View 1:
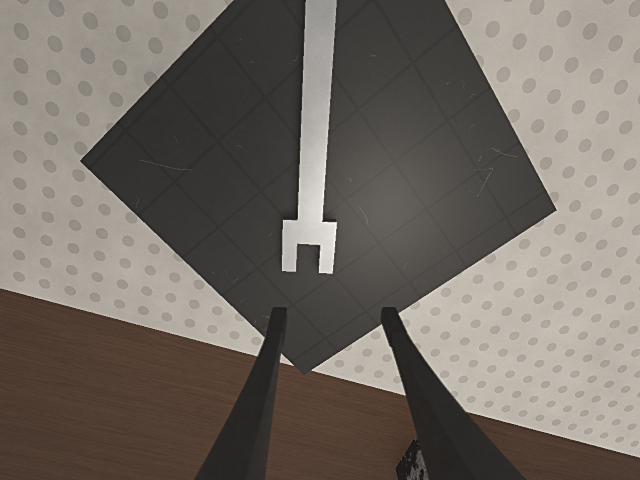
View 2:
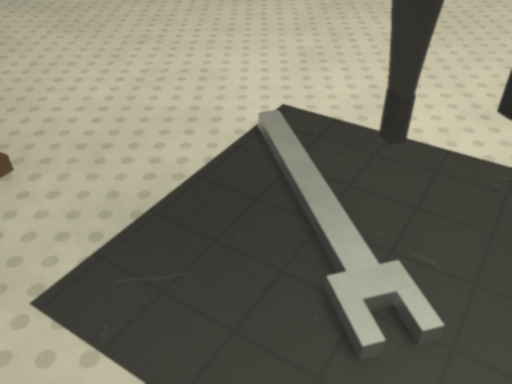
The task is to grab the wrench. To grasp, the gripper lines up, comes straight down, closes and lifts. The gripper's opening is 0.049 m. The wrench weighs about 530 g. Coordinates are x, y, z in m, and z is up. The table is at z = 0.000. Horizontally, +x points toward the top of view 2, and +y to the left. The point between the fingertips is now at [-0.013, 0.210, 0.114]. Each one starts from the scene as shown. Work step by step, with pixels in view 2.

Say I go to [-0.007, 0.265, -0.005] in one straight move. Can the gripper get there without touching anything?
Path of the gripper's tip: [453, 126] to [302, 302]
Height above the table: 0.114 m to -0.005 m
After 0.113 m, a finger hits the wrench at [362, 278].
Answer: No

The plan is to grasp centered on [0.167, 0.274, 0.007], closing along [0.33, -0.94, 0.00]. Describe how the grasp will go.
Open fingertips: [249, 136] and [302, 126]
Their height above the table: 0.007 m
Way in: clear.
The fingers overlap it by 0.005 m from their tips.
Width at the pads: 0.020 m
Once gripped, the pads press on it head-on.
Weight: about 530 g
Center of mass: [321, 207], 0.105 m horizontally from the middle of where it's gripped
That's more twist than the pads can resist.
Answer: It swings in the fingers, since they grip too far from its center of mass.

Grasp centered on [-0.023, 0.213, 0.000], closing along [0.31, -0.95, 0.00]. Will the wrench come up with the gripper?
Open fingertips: [360, 332] and [440, 307]
Their height above the table: 0.000 m
Way in: a finger hits the wrench at [357, 312].
Answer: No

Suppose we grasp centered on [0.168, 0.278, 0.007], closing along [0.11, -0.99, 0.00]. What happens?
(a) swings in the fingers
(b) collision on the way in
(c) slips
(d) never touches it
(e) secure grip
Open fingertips: [243, 132] and [299, 128]
Their height above the table: 0.007 m
Way in: clear.
The fingers overlap it by 0.005 m from their tips.
Width at the pads: 0.021 m
Once gripped, the pads press on it about 10° from head-on.
Weight: about 530 g
Center of mass: [321, 207], 0.107 m horizontally from the middle of where it's gripped
That's more twist than the pads can resist.
Answer: a

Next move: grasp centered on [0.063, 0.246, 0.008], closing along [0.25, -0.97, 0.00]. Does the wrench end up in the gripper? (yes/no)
Open fingertips: [289, 213] and [356, 200]
Their height above the table: 0.008 m
Way in: clear.
The fingers overlap it by 0.004 m from their tips.
Width at the pads: 0.019 m
Once gripped, the pads press on it head-on.
Weight: about 530 g
Center of mass: [321, 207], 0.002 m horizontally from the middle of where it's gripped
The pads can hold that.
Answer: yes

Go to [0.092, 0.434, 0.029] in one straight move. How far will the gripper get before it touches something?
Path of the gripper's tip: [453, 126] to [54, 161]
Height above the table: 0.114 m to 0.029 m
Nothing is in the way.
Answer: All the way
